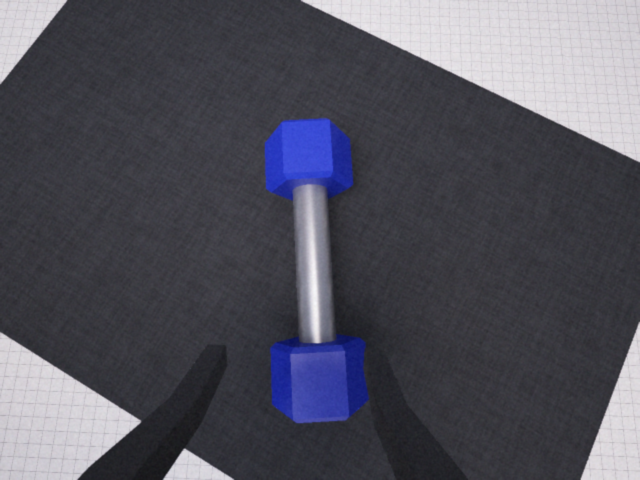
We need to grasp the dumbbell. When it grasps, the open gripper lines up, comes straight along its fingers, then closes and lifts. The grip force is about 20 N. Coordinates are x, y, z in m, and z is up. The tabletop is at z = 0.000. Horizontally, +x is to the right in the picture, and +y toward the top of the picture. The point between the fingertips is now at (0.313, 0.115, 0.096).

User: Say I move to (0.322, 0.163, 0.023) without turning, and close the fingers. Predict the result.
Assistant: It's held firmly, and lifts cleanly.

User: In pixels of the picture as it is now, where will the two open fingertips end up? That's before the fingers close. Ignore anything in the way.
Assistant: (274, 260) and (360, 261)

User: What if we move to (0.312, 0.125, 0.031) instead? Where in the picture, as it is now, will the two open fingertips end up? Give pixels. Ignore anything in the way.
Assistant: (256, 319) and (348, 320)

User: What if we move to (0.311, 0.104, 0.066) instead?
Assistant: (239, 367) and (352, 369)
